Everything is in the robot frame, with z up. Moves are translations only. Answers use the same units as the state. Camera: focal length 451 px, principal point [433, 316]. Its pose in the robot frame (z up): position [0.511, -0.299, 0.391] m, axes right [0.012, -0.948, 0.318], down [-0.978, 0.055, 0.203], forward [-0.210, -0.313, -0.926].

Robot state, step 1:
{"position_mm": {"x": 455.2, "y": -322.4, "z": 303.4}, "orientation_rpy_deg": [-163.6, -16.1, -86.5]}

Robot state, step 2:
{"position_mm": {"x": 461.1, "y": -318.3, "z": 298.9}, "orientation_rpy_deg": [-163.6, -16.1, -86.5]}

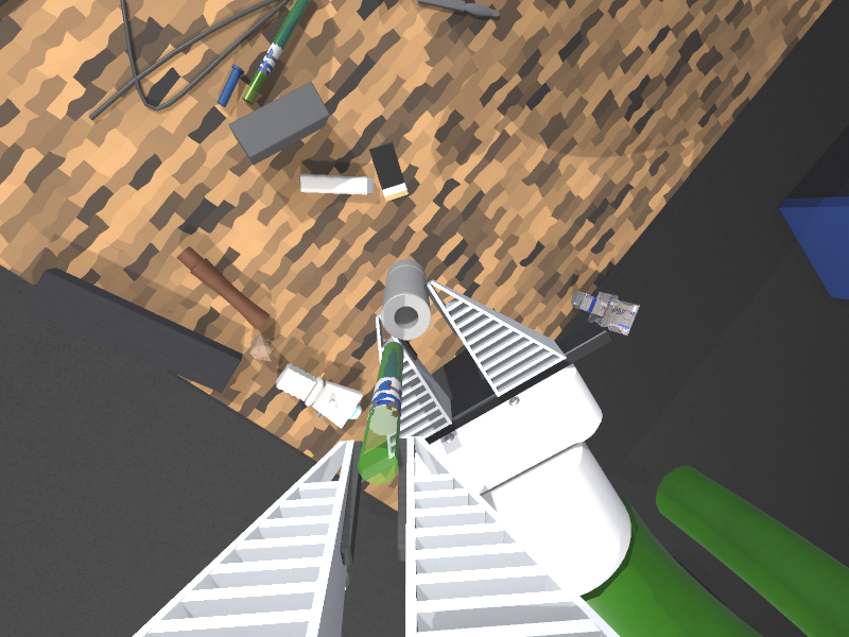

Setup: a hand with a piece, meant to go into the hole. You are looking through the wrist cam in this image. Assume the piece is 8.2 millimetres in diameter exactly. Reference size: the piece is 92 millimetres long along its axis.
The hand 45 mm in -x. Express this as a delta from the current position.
{"x": -45.0, "y": 0.0, "z": 0.0}
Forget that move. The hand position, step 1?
{"x": 455.2, "y": -322.4, "z": 303.4}
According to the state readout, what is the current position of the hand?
{"x": 461.1, "y": -318.3, "z": 298.9}
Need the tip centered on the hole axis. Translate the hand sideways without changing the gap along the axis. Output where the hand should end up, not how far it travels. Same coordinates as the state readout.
{"x": 473.9, "y": -322.6, "z": 302.2}
